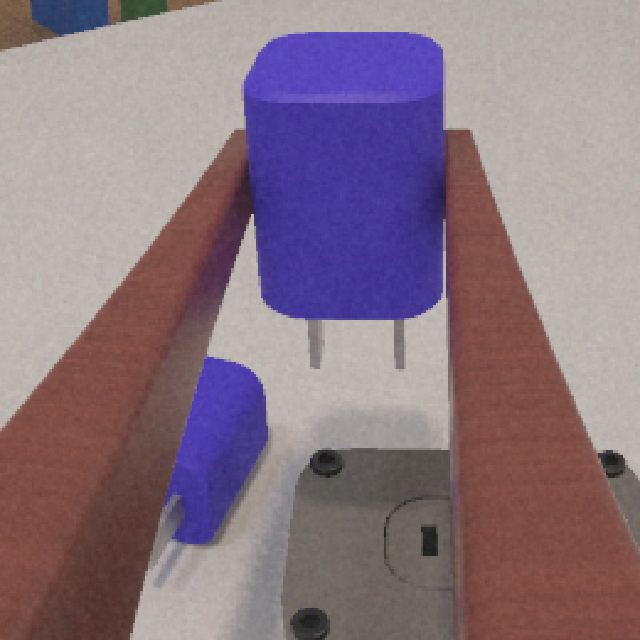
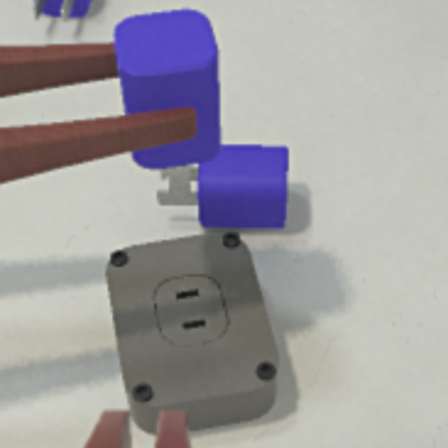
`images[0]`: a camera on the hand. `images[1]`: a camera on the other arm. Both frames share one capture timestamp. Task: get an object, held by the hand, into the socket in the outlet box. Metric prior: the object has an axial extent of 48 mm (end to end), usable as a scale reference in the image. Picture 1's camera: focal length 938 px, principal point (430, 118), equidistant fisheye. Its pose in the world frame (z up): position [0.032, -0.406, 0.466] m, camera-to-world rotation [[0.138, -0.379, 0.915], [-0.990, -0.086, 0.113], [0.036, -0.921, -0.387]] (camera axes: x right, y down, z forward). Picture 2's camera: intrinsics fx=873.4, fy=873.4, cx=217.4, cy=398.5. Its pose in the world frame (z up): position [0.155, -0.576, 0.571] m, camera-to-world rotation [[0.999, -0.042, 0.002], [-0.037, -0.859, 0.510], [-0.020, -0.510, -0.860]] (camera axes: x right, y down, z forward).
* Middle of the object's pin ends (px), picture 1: (359, 358)
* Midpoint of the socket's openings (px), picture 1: (465, 541)
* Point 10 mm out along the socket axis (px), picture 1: (468, 503)
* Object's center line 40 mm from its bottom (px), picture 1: (348, 118)
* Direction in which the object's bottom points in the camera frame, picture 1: [0.00, 0.92, 0.39]
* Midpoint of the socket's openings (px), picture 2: (190, 309)
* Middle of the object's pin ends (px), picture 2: (177, 179)
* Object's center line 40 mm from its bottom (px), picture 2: (167, 66)
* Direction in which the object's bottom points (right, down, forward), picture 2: [0.03, 0.54, 0.84]
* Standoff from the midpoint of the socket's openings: 41 mm
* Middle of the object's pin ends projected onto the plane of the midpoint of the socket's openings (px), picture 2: (184, 265)
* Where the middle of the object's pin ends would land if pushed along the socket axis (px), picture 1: (360, 535)
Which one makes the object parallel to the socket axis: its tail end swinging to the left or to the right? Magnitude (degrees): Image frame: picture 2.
0°
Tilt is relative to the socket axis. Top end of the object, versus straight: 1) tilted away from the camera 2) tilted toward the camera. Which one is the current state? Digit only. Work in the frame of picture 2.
1
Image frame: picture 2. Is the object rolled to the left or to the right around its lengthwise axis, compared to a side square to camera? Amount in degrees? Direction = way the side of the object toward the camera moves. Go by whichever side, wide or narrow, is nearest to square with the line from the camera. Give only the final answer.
Right, 5°
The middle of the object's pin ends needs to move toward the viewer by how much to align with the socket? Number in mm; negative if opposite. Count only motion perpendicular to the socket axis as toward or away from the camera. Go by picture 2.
19
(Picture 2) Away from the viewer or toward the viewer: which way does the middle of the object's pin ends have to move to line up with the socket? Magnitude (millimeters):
Toward, 19 mm
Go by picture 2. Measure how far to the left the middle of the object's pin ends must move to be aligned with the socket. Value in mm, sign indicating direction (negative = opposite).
-1
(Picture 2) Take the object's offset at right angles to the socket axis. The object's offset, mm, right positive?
-1 mm
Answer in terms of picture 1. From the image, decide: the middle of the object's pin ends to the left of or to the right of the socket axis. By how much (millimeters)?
Left, 19 mm
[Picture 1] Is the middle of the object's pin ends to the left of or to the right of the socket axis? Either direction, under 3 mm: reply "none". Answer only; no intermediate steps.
Left
